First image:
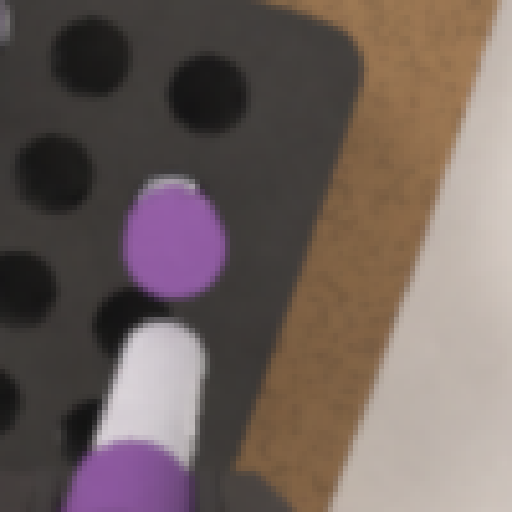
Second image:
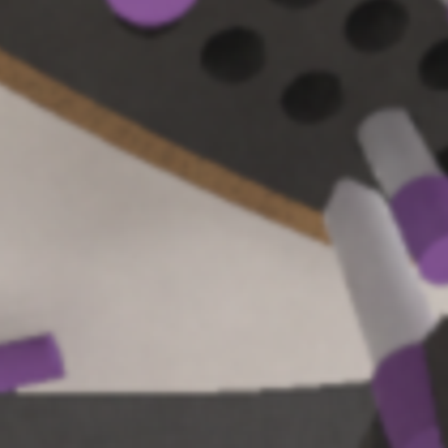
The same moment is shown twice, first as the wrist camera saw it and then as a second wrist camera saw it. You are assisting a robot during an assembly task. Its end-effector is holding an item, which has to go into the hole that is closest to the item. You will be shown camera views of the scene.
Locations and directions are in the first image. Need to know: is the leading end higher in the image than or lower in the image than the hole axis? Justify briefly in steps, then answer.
Leading end at (167, 337), hole at (133, 326)
Gap along the axis ≈ 18.1 mm
Pushed straight in, it lands at (166, 310)
Its miss has a component of 16.7 px up in the image
Scale that way ≈ 7.17 px/mm
Offset = 16.7 / 7.17 = 2.3 mm
Answer: higher

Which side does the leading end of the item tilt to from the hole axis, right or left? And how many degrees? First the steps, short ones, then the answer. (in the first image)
Leading end at (167, 337)
30 mm back along its center line: (148, 428)
If it were straight, that would be at (171, 397)
The difference has a component of 23.0 px left
At about 9.81 px/mm, that's 23.0 / 9.81 = 2.3 mm
Its tail end leans asin(2.3 / 30) = 4° that way, so its leading end points right
Answer: right, 4 degrees

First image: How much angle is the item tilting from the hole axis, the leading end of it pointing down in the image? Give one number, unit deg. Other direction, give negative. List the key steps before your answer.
Leading end at (167, 337)
30 mm back along its center line: (148, 428)
If it were straight, that would be at (171, 397)
The difference has a component of 32.0 px down in the image
At about 9.4 px/mm, that's 32.0 / 9.4 = 3.4 mm
Its tail end leans asin(3.4 / 30) = 7° that way, so its leading end points up in the image
Answer: -7

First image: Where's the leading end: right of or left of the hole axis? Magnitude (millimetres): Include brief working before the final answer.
Leading end at (167, 337), hole at (133, 326)
Gap along the axis ≈ 18.1 mm
Pushed straight in, it lands at (166, 310)
Its miss has a component of 33.0 px right
Scale that way ≈ 7.34 px/mm
Offset = 33.0 / 7.34 = 4.5 mm
Answer: right, 4.5 mm
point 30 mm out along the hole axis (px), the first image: (129, 378)
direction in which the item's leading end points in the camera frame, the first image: [0.10, -0.16, 0.98]
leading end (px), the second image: (345, 185)
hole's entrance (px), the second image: (313, 97)
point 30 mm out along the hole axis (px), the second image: (364, 208)
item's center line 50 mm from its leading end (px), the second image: (425, 394)
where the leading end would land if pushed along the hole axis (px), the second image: (316, 121)

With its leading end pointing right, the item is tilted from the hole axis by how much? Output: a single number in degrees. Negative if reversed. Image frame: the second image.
+2
